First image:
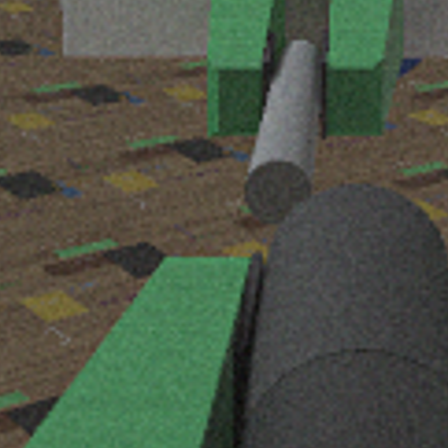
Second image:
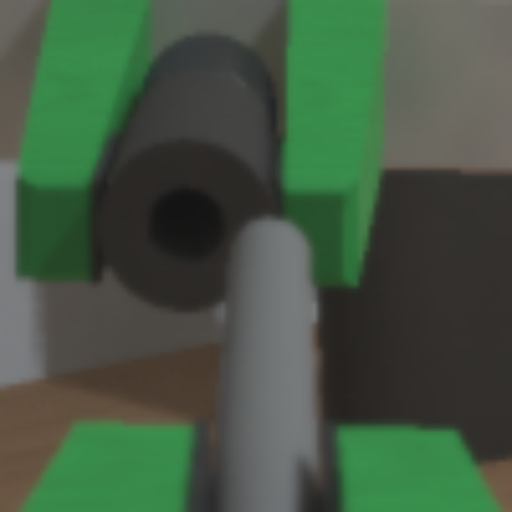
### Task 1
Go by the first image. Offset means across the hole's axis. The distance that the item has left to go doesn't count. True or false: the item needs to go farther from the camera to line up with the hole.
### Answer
True
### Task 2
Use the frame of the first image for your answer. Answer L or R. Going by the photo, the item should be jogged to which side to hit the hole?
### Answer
R
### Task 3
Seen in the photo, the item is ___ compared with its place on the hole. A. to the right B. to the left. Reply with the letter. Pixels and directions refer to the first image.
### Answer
B
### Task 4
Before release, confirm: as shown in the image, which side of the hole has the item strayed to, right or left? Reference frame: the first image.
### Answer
Left
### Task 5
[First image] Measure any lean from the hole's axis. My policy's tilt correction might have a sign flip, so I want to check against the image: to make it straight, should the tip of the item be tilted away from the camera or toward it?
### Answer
The tip should be tilted away from the camera.
